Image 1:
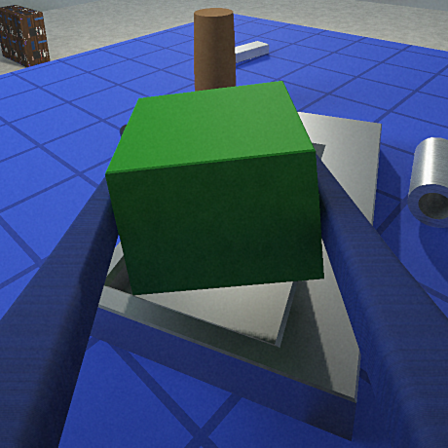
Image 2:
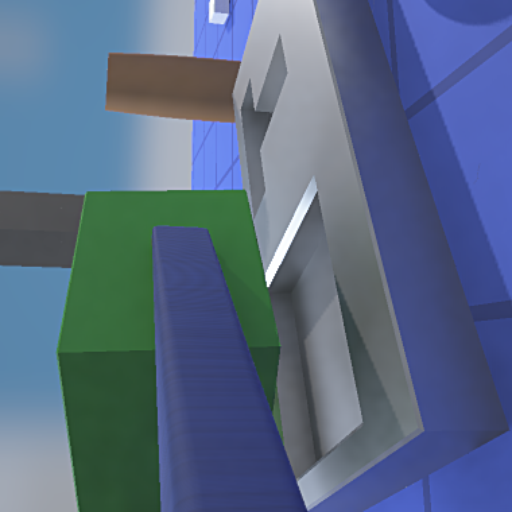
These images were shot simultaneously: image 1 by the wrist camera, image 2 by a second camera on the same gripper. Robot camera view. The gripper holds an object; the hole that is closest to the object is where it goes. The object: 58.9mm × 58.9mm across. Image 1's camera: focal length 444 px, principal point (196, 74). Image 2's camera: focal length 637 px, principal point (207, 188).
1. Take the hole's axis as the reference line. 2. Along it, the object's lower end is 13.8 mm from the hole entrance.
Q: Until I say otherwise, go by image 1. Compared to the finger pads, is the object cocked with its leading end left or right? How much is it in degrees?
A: right, 6.2°
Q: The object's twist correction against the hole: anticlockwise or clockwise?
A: The twist correction is clockwise.
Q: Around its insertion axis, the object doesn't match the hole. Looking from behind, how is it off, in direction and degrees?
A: Counter-clockwise by 21.6°
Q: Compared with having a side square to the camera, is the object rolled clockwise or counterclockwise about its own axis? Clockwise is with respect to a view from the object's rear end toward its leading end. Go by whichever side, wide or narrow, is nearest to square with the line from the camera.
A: clockwise
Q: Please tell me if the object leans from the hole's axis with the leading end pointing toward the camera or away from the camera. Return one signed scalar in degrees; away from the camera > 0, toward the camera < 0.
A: -2.7
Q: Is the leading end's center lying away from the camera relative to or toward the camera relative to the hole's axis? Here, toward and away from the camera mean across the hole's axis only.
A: toward
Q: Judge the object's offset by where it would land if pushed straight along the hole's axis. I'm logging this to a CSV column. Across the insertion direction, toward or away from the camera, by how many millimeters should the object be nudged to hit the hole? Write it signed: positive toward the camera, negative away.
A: -4.9
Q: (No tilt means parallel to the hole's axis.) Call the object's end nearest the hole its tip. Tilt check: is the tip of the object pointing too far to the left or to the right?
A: right
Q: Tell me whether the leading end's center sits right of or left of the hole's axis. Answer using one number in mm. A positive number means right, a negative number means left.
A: 3.0
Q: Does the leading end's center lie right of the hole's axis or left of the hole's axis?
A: right
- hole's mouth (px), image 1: (217, 247)
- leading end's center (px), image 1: (224, 227)
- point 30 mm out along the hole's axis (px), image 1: (215, 182)
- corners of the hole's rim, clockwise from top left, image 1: (180, 188), (310, 218), (274, 339), (107, 282)
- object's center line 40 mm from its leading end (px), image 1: (210, 129)
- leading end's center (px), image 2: (253, 344)
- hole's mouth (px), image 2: (297, 340)
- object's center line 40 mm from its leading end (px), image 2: (98, 349)
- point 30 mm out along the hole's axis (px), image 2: (188, 338)
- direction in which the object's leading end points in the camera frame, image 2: [1.00, -0.01, 0.07]
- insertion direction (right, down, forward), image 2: [0.98, 0.06, 0.17]
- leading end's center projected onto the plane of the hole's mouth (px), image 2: (303, 345)
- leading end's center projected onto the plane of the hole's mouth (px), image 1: (225, 256)
